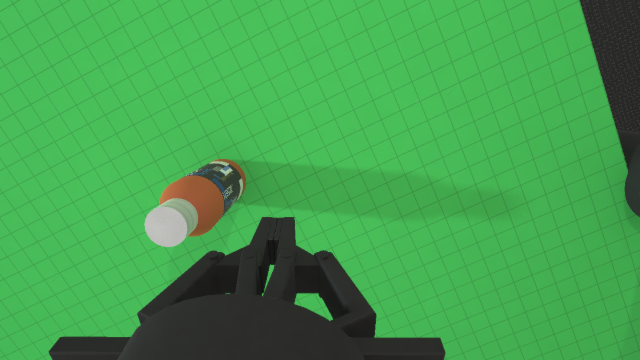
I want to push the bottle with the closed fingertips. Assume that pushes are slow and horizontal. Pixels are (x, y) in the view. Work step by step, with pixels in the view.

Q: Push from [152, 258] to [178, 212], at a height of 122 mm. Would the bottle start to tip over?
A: Center of mass: [205, 195]
The push is 122 mm up, and the edge of the base is 23 mm past the center of mass.
Tipping takes table friction over about 0.2, and most tables have more.
Answer: Yes.
